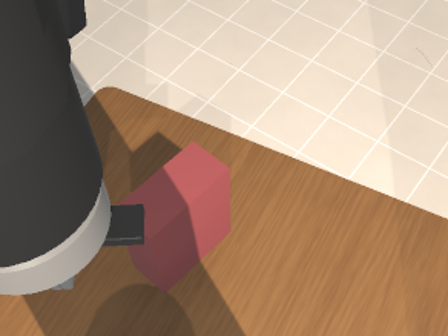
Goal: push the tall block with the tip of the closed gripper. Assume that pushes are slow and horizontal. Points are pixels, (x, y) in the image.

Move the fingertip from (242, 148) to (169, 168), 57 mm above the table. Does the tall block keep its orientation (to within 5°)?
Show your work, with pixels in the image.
In the image, it goes mostly left.
The center of mass is at (178, 221). Projected to the push's height, it's at (175, 204).
The push's line passes above the center of mass.
Pushing left, above the center of mass, turns it counterclockwise.
Answer: No
